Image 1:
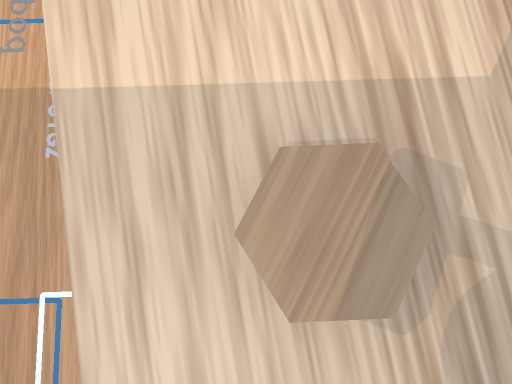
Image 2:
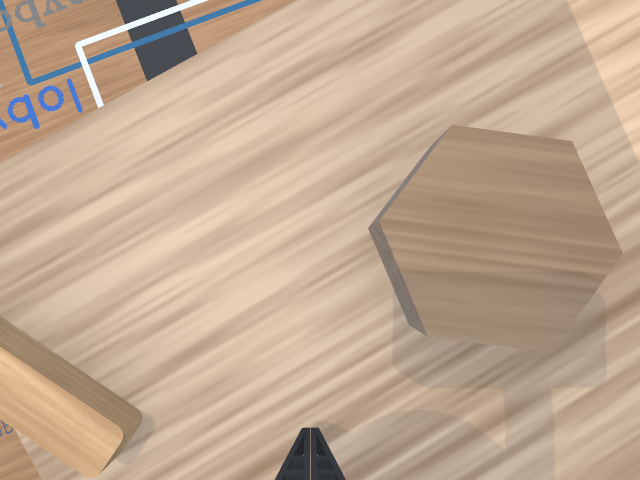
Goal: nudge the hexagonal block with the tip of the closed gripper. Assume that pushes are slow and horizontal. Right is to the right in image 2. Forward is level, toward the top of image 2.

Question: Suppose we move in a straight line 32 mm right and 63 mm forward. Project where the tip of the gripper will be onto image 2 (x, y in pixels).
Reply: (401, 251)

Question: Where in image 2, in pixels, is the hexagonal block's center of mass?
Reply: (484, 239)

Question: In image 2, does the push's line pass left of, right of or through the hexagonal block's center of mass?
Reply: Left of it

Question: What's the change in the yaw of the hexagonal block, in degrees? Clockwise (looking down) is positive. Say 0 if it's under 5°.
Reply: 14
